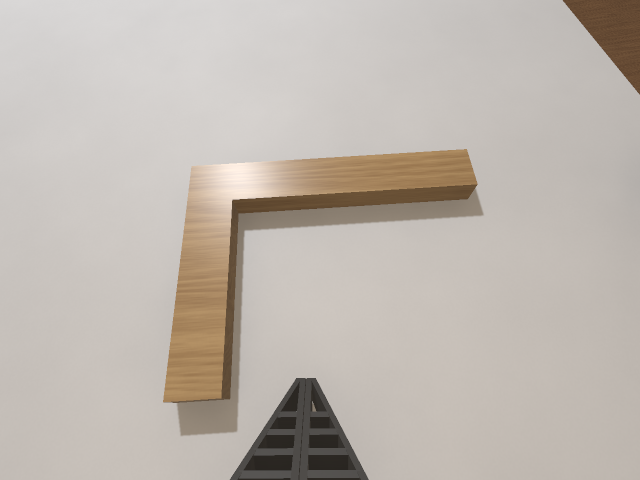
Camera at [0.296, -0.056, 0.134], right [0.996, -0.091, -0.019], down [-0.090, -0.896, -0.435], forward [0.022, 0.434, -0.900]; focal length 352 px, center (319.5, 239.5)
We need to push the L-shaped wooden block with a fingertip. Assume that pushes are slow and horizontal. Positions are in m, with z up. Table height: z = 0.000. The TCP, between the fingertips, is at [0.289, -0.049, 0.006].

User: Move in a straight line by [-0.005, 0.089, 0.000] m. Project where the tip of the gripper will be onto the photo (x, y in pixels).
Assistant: [280, 173]

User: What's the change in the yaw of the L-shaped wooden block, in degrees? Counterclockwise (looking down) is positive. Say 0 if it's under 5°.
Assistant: 0

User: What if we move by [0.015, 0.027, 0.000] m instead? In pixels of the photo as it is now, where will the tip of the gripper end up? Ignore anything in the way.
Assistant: [342, 305]
